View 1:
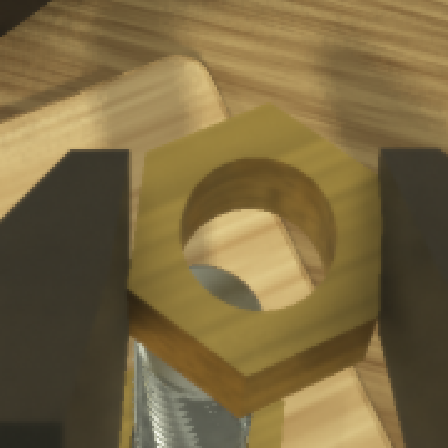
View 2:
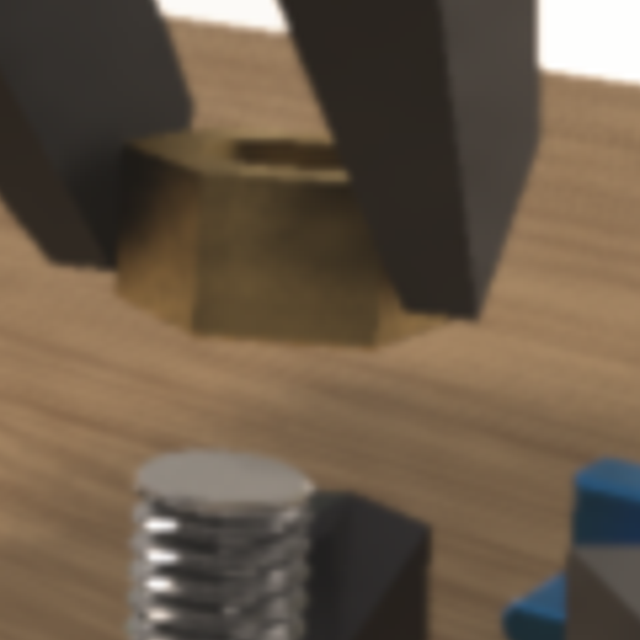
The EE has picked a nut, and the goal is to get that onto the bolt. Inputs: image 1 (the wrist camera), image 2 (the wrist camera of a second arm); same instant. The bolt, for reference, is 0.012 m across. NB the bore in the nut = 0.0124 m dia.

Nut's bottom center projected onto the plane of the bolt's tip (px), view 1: (242, 330)
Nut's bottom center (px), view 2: (283, 310)
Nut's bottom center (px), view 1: (250, 280)
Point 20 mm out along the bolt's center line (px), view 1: (211, 237)
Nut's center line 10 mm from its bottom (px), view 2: (293, 156)
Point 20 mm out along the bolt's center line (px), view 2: (242, 175)
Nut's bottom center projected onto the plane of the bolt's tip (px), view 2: (272, 487)
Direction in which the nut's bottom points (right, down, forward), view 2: [-0.06, 1.00, 0.06]
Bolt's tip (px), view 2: (224, 475)
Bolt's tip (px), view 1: (201, 327)
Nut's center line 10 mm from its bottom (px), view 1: (258, 232)
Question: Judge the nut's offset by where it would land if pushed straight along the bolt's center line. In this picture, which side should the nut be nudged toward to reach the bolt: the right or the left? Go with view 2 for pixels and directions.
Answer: It should be nudged toward the left.
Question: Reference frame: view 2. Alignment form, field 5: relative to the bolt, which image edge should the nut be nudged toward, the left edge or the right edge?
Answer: Left edge
